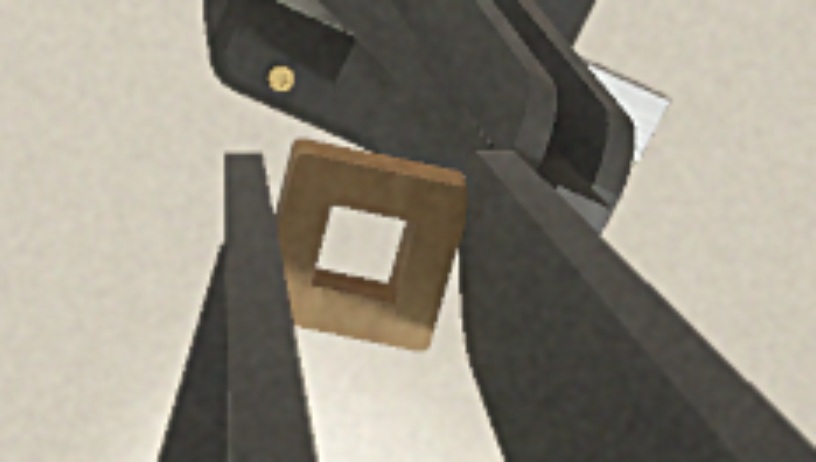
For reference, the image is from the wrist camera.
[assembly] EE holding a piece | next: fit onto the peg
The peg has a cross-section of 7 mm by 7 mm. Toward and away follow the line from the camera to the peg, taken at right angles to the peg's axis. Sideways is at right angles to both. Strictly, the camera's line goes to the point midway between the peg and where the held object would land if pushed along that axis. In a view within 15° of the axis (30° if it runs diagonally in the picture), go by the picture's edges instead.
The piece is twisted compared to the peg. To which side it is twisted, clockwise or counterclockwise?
Counterclockwise

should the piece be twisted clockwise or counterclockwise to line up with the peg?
clockwise

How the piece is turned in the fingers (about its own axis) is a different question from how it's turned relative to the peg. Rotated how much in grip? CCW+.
-13°

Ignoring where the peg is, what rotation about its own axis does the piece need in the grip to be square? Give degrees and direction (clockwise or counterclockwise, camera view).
13° counterclockwise

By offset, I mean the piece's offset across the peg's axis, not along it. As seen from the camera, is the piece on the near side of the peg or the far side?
near

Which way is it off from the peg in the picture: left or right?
Left
